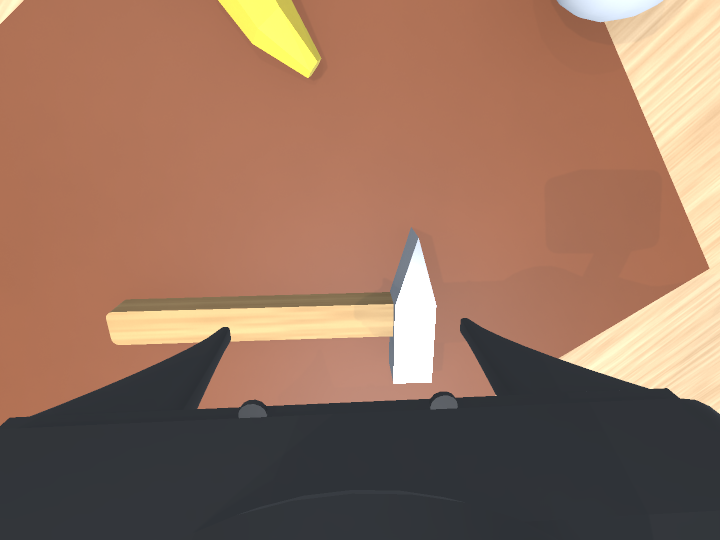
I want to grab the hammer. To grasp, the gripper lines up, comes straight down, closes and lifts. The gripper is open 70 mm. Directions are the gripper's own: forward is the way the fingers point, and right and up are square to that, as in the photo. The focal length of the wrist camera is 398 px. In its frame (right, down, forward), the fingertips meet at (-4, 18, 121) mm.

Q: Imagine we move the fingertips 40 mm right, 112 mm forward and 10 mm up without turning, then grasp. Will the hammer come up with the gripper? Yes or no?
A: No

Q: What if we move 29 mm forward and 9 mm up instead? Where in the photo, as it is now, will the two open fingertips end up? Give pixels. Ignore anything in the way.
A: (248, 272) and (439, 266)

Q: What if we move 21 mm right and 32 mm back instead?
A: (287, 399) and (588, 386)

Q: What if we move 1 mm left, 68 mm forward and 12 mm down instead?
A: (267, 285) and (415, 280)

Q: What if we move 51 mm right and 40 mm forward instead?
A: (384, 280) and (556, 274)
